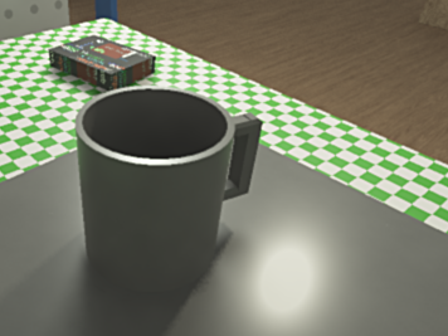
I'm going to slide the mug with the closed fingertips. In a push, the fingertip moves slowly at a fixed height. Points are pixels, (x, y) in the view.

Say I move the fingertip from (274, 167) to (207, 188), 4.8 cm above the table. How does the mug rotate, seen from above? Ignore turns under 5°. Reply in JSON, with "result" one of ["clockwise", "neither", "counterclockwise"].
{"result": "clockwise"}
